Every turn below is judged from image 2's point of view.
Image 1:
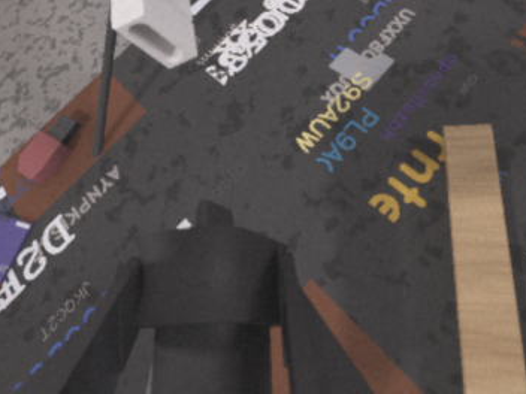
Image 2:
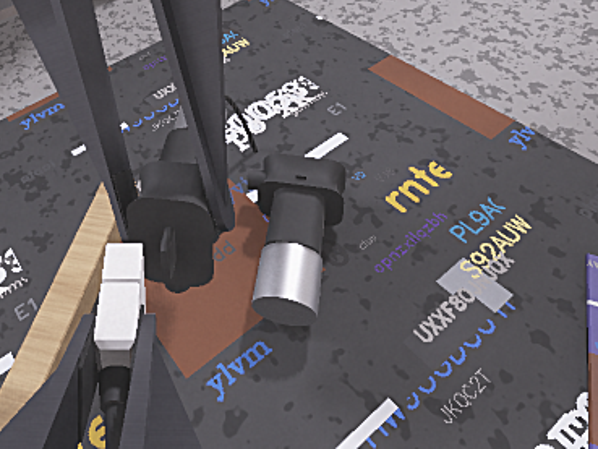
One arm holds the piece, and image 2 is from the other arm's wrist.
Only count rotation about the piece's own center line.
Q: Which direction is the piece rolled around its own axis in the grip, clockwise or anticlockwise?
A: Clockwise
